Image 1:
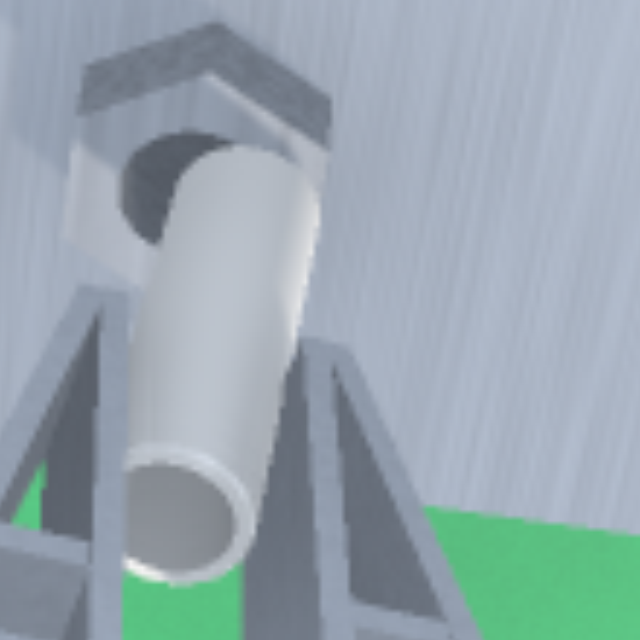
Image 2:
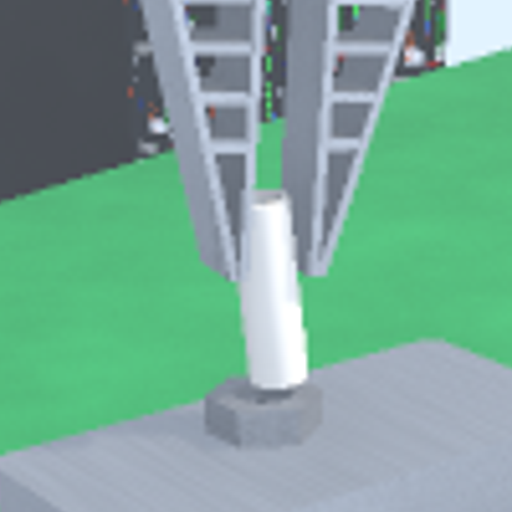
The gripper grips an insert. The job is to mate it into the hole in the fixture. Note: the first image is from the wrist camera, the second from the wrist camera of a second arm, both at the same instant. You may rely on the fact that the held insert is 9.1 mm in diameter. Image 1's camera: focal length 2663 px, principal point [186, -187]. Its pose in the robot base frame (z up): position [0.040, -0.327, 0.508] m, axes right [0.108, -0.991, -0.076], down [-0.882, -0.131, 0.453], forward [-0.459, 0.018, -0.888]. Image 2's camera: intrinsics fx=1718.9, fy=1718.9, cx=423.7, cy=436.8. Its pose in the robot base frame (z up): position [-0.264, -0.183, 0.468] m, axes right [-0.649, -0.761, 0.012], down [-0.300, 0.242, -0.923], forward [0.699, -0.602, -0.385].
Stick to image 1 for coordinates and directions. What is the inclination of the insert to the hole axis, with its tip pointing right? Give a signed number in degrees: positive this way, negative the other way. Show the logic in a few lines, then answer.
Tip at [246, 209]
20 mm back along its center line: [196, 409]
If it were straight, that would be at [226, 421]
The difference has a component of 31.4 px left
At about 18.1 px/mm, that's 31.4 / 18.1 = 1.7 mm
Its tail end leans asin(1.7 / 20) = 5° that way, so its tip points right
Answer: 5

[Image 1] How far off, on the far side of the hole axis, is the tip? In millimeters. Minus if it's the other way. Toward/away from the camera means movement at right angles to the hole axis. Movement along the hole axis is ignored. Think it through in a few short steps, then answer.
Image 1: tip at [246, 209], hole at [193, 195]
Image 2: tip at [279, 377], hole at [263, 392]
Let g be the gap along the axis, d the offset away from image 1's camera, and s the offset to the right in image 1
s ≈ 3.4 mm
In image 1 it looks 0.4 mm out along the axis: 0.58 g + 0.81 d - 0.01 s = 0.4
In image 2 it looks 2.3 mm out along the axis: 0.93 g - 0.29 d + 0.21 s = 2.3
Solving: g = 1.5 mm, d = -0.6 mm
Answer: -0.6

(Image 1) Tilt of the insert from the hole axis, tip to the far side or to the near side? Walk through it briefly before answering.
Tip at [246, 209]
20 mm back along its center line: [196, 409]
If it were straight, that would be at [226, 421]
The difference has a component of 7.7 px to the near side
At about 14.21 px/mm, that's 7.7 / 14.21 = 0.5 mm
Its tail end leans asin(0.5 / 20) = 1° that way, so its tip points to the far side
Answer: Far side

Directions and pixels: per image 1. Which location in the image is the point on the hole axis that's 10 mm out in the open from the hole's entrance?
[181, 293]

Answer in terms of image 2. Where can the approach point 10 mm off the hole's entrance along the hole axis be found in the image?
[262, 331]

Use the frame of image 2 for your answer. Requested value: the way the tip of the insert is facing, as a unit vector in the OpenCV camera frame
[0.07, 0.91, 0.42]

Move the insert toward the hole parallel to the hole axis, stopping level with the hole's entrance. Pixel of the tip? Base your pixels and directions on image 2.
[279, 386]

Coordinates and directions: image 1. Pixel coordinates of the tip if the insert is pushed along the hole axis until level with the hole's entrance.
[248, 195]

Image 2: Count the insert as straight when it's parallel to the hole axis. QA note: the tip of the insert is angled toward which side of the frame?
Right

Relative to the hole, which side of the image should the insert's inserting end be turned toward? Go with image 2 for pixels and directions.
Left
